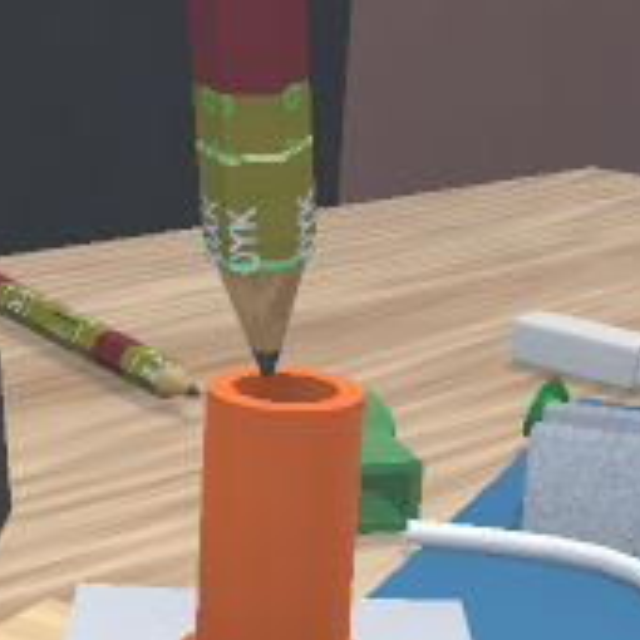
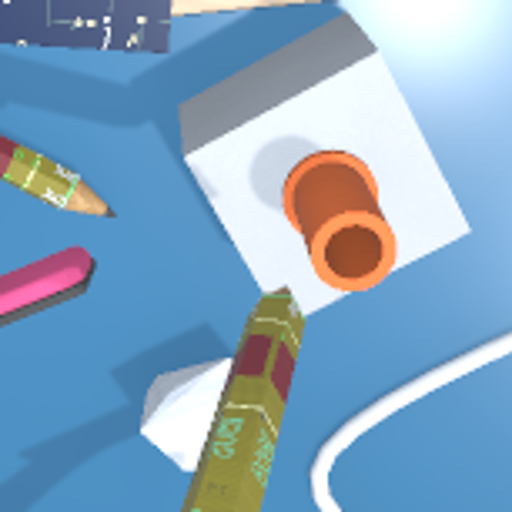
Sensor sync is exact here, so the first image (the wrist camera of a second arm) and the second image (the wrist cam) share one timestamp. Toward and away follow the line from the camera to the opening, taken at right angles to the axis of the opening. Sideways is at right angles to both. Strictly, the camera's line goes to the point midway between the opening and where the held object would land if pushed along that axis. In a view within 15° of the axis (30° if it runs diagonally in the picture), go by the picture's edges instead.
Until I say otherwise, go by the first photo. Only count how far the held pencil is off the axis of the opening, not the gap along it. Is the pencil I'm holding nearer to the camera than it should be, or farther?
It's nearer than it should be.
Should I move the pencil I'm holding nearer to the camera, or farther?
I should move it farther.
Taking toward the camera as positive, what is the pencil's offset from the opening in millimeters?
14.6 mm
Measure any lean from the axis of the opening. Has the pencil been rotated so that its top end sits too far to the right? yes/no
no
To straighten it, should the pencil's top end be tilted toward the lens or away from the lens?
Away from the lens, 12 degrees.
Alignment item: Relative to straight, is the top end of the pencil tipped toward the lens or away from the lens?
The top end is tipped 12° toward the lens.
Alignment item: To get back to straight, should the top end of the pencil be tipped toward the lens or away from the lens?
The top end should be tipped 12° away from the lens.
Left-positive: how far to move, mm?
-1.9 mm
